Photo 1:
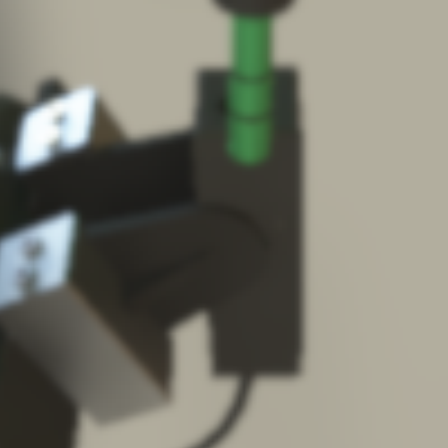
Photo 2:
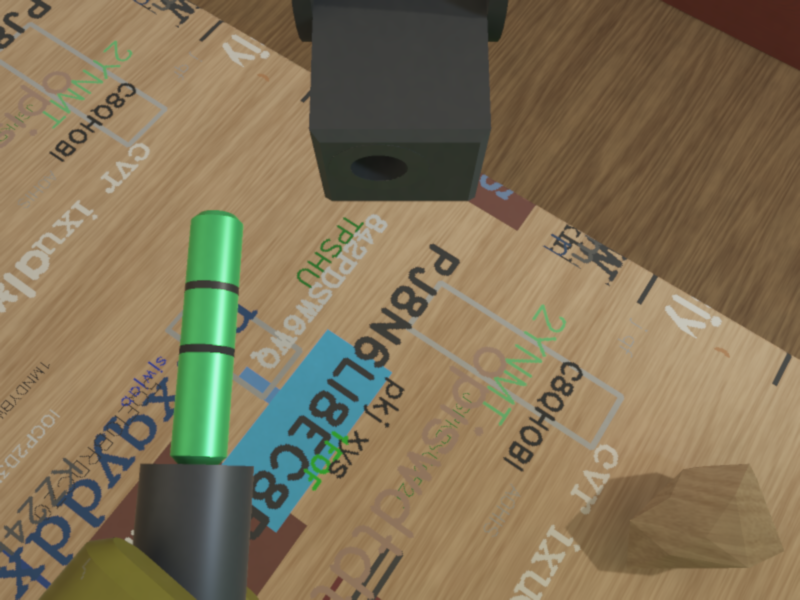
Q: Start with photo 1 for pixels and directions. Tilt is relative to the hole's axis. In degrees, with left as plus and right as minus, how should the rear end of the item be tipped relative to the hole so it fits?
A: +2.8°
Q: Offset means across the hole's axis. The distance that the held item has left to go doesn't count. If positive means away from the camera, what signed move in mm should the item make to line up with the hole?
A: +19.9 mm
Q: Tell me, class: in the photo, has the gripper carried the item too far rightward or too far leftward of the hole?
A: It has carried it too far rightward.
